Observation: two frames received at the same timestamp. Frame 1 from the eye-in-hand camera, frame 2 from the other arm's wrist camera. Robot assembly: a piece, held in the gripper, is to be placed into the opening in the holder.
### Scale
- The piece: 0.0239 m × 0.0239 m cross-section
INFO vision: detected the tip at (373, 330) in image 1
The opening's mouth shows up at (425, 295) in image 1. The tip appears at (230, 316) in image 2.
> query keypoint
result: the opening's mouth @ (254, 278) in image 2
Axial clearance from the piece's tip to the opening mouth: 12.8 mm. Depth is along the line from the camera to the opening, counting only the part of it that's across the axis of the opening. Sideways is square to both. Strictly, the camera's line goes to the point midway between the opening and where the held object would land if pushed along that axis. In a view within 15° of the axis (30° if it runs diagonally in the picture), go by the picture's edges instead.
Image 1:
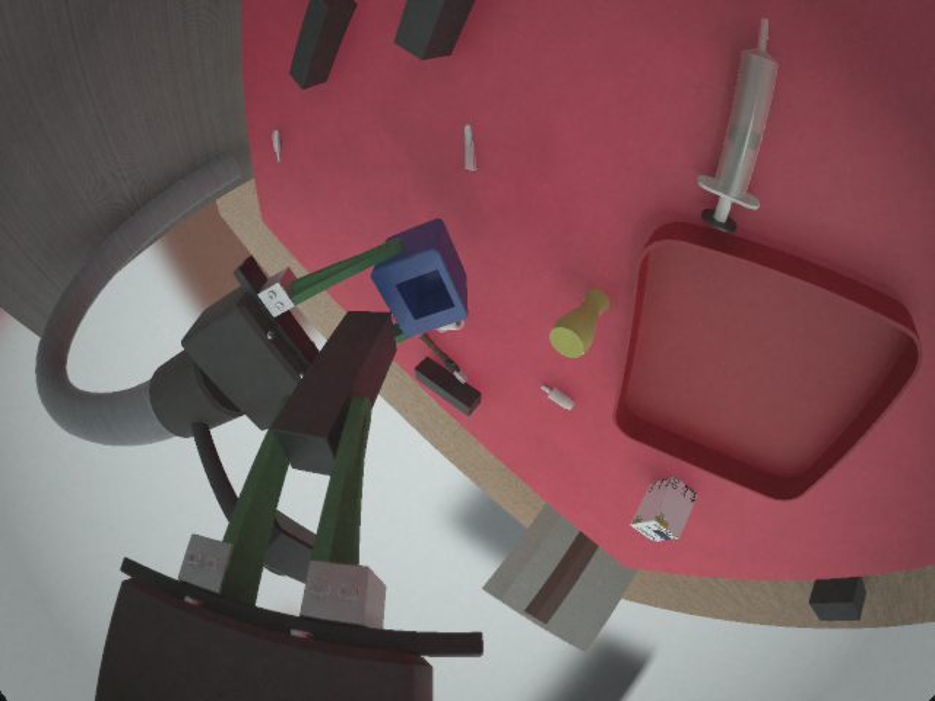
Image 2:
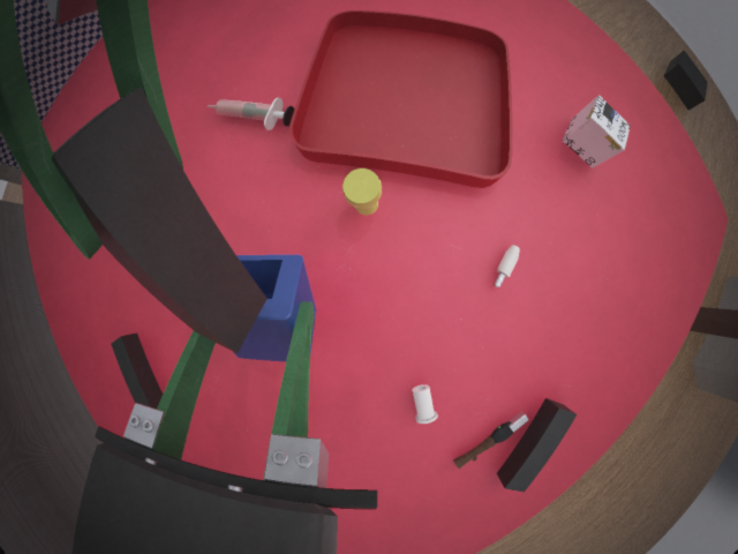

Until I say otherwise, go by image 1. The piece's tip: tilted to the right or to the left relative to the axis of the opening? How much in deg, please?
right, 7.7°

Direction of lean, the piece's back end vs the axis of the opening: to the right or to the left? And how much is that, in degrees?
left, 7.7°
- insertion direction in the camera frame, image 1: [-0.02, -0.62, 0.78]
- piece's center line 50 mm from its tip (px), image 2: (150, 226)

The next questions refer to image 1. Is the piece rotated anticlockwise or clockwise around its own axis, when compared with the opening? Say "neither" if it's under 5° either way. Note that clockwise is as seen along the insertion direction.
clockwise

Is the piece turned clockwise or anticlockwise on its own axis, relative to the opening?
clockwise
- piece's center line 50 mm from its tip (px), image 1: (338, 394)
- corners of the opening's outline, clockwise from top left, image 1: (395, 284), (437, 269), (455, 306), (414, 320)
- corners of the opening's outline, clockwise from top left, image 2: (239, 260), (282, 259), (272, 298), (225, 297)

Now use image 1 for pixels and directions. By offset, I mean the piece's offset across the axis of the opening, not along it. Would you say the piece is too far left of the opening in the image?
Yes

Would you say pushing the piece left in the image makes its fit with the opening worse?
Yes

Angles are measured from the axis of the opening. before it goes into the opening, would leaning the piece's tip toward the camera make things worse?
no

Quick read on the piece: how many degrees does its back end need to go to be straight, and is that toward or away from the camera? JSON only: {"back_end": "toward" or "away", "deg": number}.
{"back_end": "away", "deg": 1.7}

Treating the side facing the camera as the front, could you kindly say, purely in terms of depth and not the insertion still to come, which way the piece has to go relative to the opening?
Toward the front

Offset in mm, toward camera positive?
-20.6 mm
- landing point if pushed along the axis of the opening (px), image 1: (377, 316)
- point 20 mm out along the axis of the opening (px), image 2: (241, 248)
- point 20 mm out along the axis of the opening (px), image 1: (422, 317)
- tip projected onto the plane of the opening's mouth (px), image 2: (242, 333)

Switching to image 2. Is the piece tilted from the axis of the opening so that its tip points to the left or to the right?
right

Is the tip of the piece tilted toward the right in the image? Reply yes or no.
yes
